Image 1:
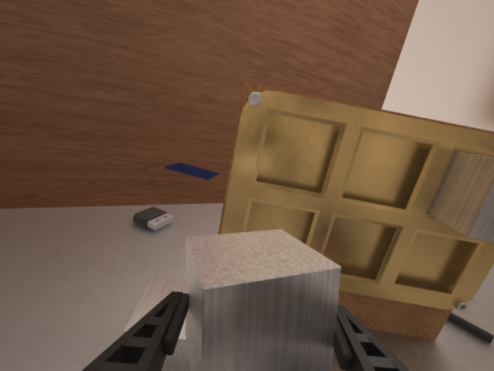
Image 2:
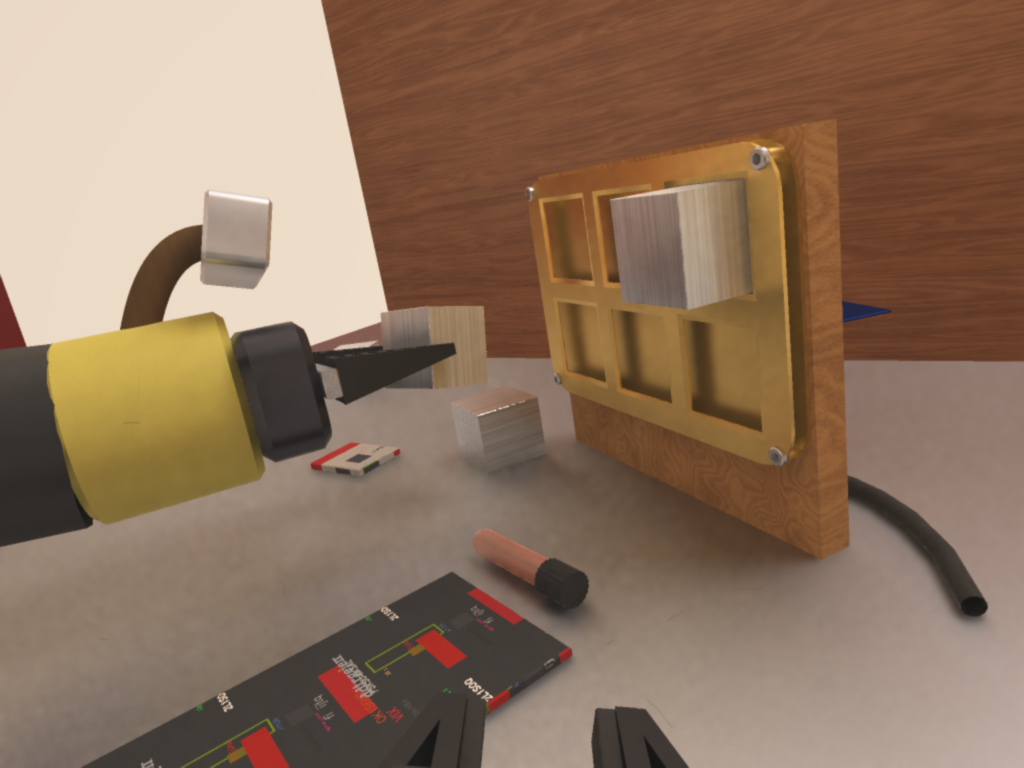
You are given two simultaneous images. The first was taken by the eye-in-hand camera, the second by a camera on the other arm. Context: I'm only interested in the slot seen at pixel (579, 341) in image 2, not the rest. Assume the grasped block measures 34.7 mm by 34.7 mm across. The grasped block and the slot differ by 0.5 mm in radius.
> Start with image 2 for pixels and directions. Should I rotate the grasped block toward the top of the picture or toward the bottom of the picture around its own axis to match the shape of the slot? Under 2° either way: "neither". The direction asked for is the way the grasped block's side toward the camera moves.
down
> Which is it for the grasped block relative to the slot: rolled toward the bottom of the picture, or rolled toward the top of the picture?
up
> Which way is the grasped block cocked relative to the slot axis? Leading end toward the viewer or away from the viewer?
away
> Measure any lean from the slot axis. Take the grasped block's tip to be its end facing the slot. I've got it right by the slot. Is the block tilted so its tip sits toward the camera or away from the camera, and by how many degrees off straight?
Tip away from the camera, 23.0°
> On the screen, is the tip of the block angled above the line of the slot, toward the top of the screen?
No
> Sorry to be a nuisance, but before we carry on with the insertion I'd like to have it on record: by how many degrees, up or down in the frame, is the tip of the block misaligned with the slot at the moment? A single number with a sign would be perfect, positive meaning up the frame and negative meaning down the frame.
-8.0°
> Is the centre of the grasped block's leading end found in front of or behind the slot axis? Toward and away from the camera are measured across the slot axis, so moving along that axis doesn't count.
behind
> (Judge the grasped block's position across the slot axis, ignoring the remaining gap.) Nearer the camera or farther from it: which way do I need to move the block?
Nearer the camera.
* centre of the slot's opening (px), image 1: (276, 235)
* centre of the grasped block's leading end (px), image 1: (235, 279)
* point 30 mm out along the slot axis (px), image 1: (282, 269)
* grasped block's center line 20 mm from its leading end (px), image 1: (256, 314)
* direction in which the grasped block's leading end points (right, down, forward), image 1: [-0.35, -0.13, 0.93]
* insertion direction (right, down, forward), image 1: [0.04, -0.30, 0.95]
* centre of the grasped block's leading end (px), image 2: (460, 346)
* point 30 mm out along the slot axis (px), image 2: (523, 356)
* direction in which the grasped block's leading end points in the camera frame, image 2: [0.70, -0.08, 0.71]
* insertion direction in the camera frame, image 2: [0.89, -0.26, 0.38]
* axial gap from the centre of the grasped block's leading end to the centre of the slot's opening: 51 mm
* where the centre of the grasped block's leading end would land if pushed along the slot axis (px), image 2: (555, 321)
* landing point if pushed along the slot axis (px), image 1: (242, 217)
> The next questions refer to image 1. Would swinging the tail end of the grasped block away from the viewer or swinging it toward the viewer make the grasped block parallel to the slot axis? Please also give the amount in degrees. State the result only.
away, 8.8°
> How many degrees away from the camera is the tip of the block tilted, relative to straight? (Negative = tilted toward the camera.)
8.8°
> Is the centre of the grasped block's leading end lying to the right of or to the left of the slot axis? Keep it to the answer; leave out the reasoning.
left
